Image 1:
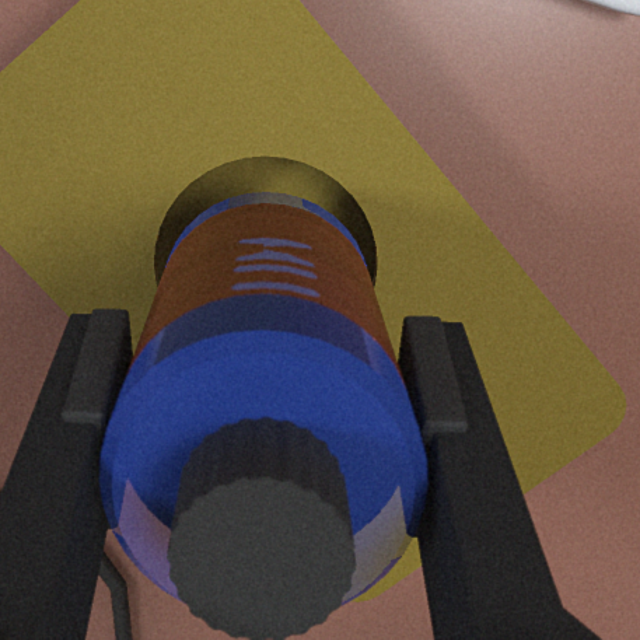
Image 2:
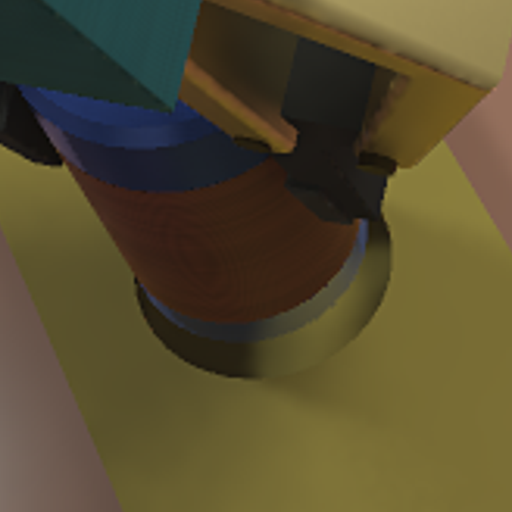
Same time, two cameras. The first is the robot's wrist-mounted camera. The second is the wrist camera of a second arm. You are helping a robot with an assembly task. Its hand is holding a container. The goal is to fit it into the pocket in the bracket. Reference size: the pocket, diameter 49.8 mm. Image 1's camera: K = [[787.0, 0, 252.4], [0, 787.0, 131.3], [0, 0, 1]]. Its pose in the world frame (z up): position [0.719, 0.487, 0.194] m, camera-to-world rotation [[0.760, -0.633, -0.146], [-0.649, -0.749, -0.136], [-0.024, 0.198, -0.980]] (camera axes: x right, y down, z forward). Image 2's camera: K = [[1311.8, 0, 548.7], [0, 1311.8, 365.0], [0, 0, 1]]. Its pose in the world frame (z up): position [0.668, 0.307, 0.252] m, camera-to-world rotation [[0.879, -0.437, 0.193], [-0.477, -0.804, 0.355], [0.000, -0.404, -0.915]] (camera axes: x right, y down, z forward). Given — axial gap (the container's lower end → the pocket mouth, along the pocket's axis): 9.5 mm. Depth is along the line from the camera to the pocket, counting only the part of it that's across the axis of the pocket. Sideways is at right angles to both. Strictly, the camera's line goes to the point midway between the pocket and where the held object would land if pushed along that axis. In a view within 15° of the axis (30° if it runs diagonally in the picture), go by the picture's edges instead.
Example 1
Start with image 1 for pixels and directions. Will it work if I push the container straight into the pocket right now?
Yes. It's lined up and straight, so slide it straight in.
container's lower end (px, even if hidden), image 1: x=266, y=287
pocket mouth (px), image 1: x=265, y=265
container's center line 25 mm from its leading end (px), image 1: x=265, y=341
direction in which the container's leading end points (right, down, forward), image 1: [0.02, -0.20, 0.98]
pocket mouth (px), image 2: x=263, y=261
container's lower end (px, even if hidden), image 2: x=253, y=242
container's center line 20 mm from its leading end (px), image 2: x=229, y=186
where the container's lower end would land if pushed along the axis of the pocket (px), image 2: x=263, y=266
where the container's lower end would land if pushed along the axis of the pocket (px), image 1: x=266, y=270
